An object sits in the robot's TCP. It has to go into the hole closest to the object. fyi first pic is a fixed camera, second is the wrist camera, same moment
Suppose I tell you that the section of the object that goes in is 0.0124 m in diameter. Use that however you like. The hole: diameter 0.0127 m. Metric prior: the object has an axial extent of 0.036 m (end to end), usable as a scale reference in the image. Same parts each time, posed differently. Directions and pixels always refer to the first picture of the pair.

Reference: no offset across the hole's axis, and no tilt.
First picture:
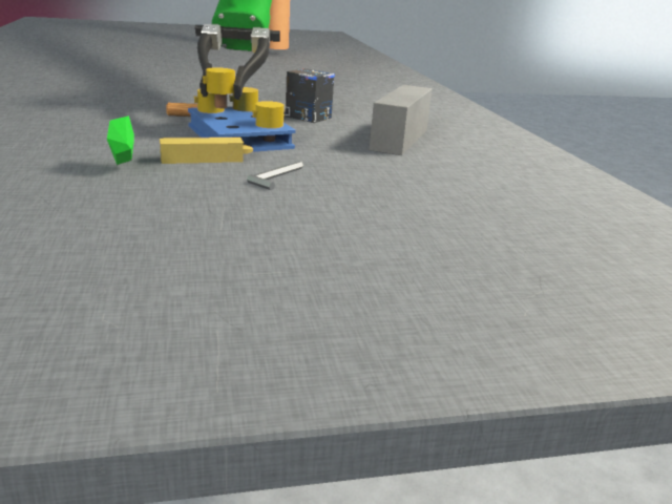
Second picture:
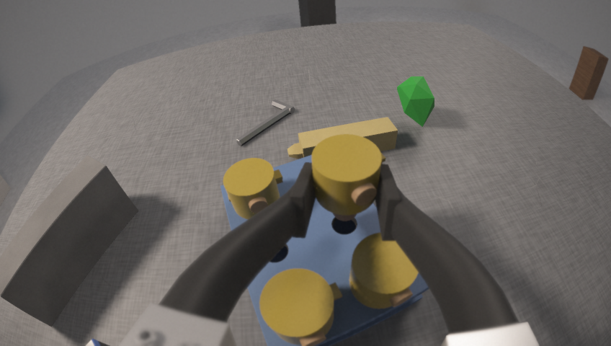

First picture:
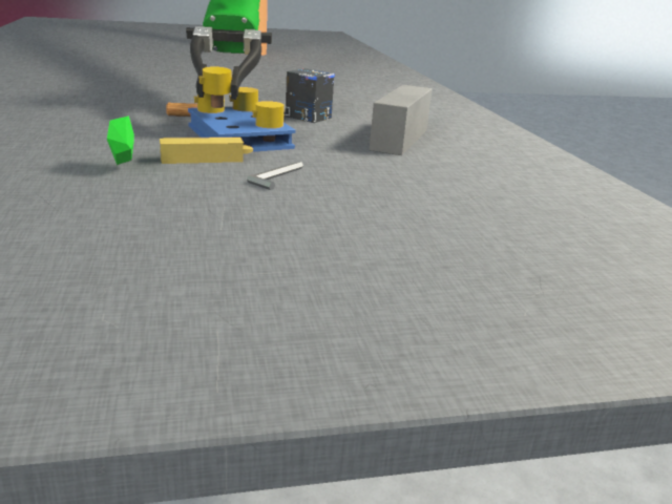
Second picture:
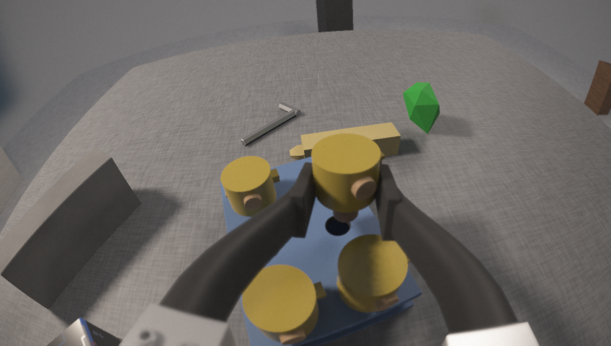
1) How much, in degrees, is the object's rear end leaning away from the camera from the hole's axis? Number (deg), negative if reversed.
-4

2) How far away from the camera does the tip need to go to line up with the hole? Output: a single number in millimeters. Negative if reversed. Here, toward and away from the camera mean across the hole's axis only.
-1

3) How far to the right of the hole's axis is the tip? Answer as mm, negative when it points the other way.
-4
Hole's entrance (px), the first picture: (221, 118)
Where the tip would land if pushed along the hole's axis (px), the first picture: (217, 117)
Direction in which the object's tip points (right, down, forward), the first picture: [-0.08, 0.87, 0.49]

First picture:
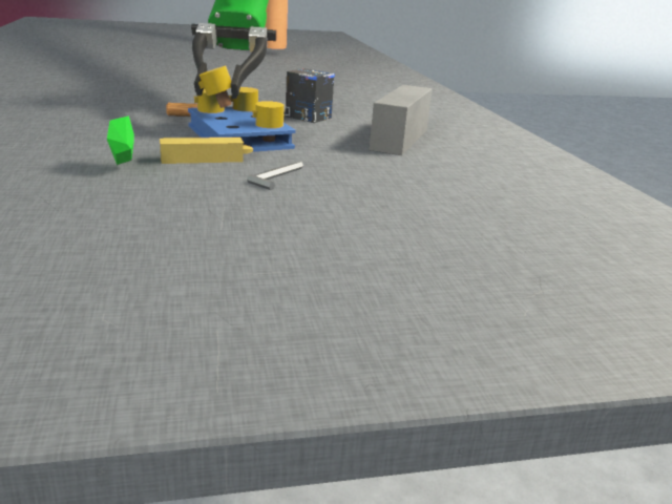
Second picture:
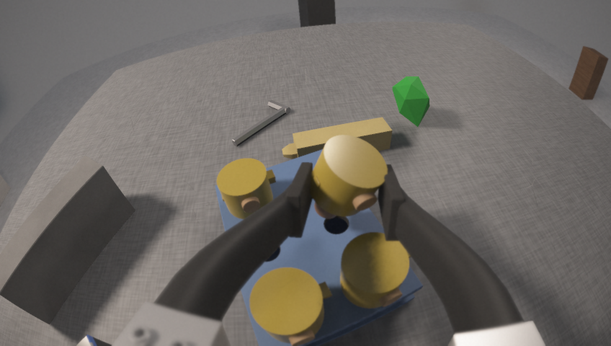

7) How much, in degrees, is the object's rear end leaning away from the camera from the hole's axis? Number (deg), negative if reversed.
6

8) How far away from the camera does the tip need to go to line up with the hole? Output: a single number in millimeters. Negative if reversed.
1

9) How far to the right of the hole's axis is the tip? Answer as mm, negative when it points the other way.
5
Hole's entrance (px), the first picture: (221, 118)
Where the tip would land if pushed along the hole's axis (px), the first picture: (226, 118)
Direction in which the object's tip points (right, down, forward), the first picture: [0.30, 0.88, 0.37]

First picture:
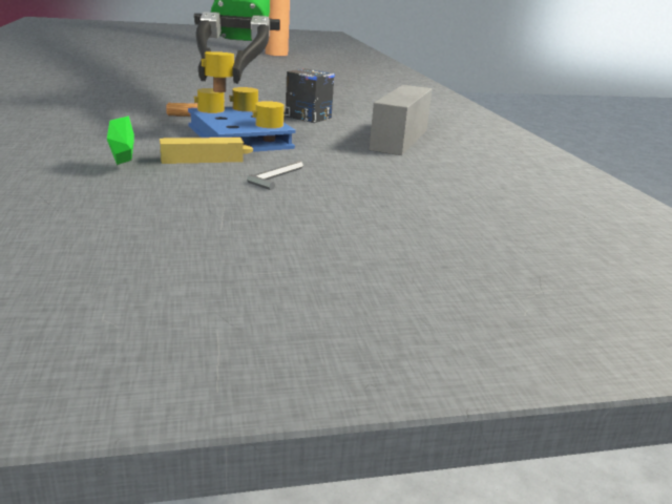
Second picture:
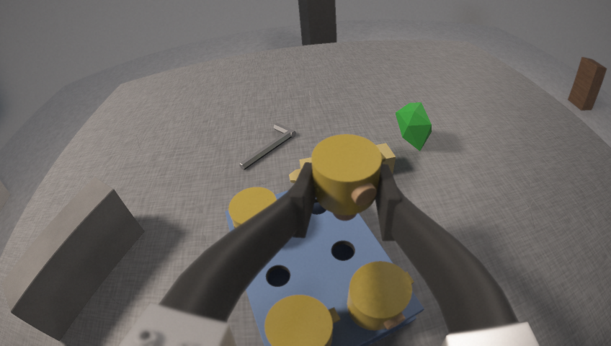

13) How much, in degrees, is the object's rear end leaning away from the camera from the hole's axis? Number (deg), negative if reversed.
3

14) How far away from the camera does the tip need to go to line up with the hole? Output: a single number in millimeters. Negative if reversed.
6

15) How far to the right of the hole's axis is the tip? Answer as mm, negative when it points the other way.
-1
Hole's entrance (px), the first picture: (221, 118)
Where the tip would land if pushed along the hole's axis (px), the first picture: (220, 119)
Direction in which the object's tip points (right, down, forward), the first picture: [-0.07, 0.92, 0.38]

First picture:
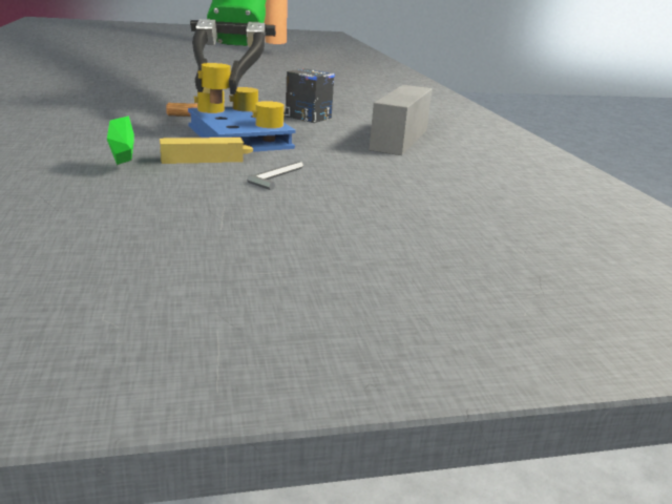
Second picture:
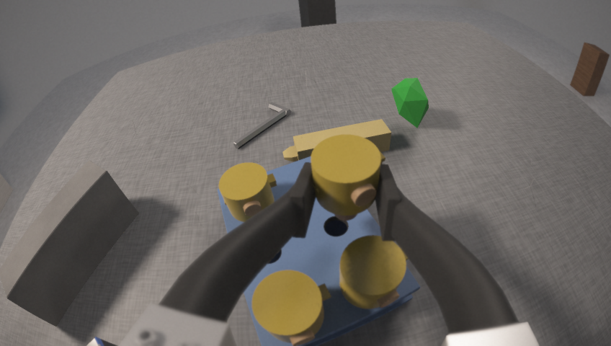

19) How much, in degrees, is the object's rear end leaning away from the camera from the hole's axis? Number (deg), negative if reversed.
0

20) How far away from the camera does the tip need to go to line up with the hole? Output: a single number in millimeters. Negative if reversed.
-2

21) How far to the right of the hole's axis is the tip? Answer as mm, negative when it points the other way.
-5
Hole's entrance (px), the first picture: (221, 118)
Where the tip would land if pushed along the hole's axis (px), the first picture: (216, 117)
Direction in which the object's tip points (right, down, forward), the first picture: [-0.08, 0.91, 0.42]

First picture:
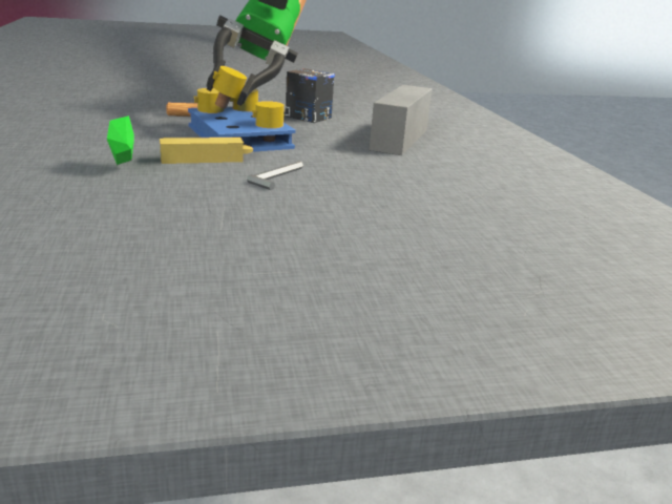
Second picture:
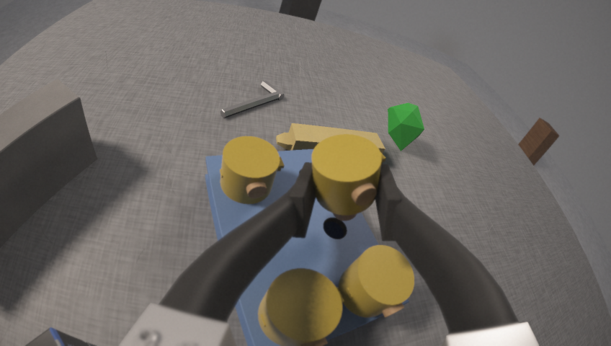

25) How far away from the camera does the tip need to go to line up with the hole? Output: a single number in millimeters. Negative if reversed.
2

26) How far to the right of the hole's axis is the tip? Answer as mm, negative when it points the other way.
0
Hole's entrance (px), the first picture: (221, 118)
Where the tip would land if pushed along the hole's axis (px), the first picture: (220, 118)
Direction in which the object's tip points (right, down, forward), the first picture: [-0.43, 0.82, 0.38]
